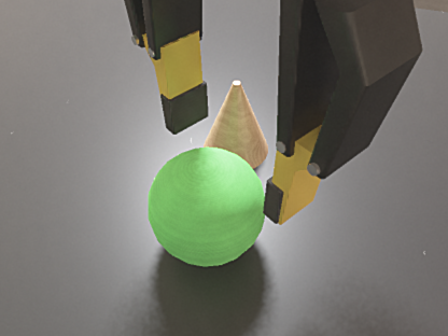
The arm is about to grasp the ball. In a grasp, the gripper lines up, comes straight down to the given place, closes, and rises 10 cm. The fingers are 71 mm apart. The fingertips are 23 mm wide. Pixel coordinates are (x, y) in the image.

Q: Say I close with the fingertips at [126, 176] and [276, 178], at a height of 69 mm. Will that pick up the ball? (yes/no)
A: no
